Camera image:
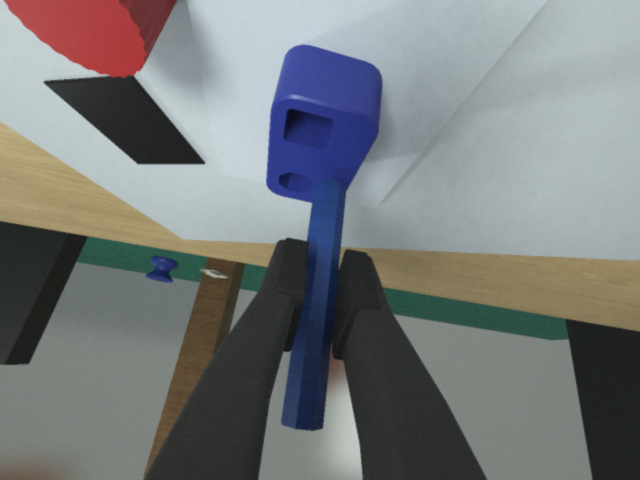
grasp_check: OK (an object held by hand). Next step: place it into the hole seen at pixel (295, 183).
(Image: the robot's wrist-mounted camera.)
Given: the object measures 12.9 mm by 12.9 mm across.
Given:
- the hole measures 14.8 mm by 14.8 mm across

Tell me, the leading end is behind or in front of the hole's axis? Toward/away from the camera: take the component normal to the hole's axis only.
in front
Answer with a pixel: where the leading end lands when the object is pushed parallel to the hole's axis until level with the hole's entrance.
x=331, y=180
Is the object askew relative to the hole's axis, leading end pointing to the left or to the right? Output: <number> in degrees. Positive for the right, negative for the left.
-1
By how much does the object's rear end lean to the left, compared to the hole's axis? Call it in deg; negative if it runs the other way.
-1
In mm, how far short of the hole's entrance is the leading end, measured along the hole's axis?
4.2 mm
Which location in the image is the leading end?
x=330, y=188
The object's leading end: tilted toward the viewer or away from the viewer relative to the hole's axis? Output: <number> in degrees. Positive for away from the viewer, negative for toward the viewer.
-1
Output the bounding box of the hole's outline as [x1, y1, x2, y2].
[278, 172, 312, 192]
